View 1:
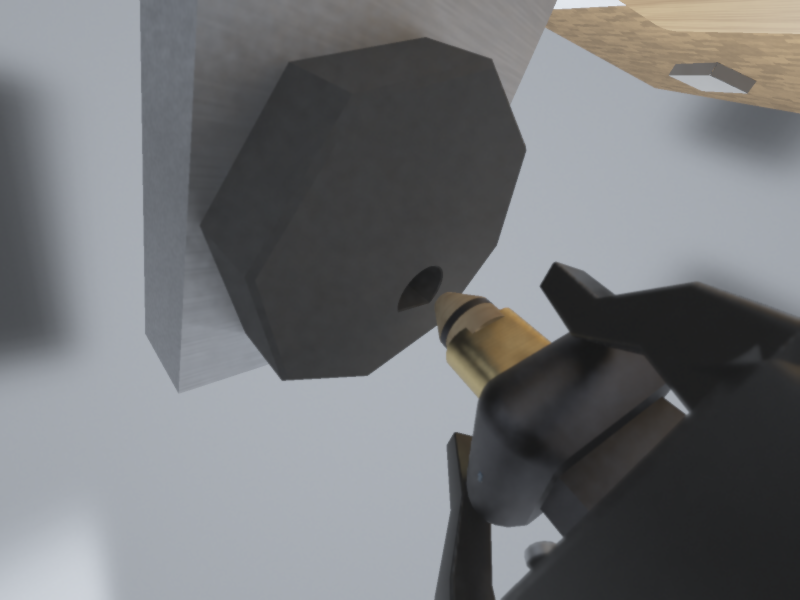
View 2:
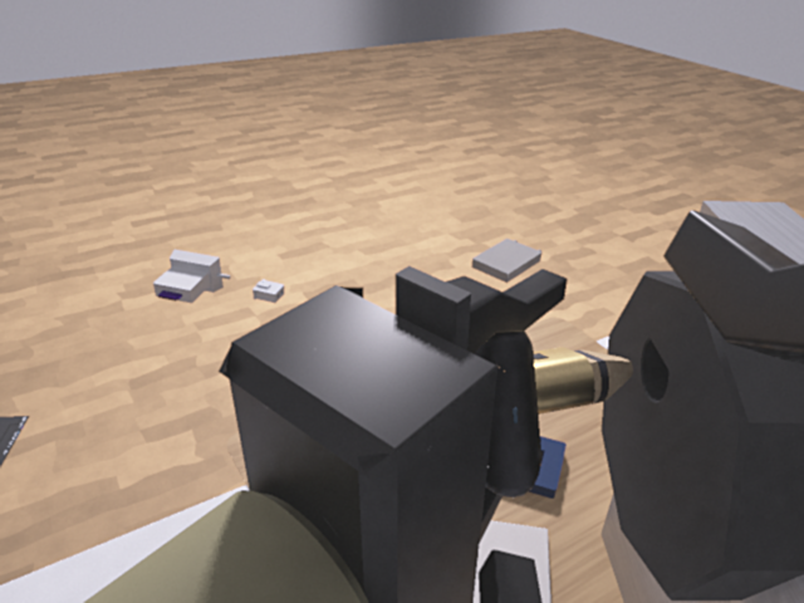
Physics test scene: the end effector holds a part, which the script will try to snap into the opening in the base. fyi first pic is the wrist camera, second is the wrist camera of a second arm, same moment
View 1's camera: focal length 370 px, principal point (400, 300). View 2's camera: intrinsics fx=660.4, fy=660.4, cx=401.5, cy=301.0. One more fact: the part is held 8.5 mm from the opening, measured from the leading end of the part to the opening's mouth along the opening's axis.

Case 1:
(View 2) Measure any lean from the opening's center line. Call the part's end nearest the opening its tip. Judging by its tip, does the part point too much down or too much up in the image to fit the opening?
up
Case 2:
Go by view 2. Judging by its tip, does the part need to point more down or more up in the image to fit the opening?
down
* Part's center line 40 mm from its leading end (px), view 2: (516, 385)
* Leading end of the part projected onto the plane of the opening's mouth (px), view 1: (427, 288)
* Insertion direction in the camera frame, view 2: [1.00, 0.01, 0.04]
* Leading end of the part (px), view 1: (444, 302)
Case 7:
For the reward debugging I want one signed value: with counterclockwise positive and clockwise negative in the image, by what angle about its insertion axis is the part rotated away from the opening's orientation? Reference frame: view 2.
26°
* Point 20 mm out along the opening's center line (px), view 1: (463, 326)
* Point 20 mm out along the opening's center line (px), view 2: (595, 368)
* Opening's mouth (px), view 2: (653, 368)
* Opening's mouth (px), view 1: (421, 292)
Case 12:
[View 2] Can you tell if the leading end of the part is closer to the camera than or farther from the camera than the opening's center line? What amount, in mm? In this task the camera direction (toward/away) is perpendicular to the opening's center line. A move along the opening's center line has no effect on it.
Farther, 3.0 mm
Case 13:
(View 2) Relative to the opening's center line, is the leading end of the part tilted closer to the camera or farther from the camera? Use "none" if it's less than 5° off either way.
Farther
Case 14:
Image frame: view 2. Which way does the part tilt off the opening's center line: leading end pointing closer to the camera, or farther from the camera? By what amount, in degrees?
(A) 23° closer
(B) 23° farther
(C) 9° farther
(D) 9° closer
C
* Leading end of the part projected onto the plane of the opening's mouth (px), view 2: (650, 366)
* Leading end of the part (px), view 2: (625, 366)
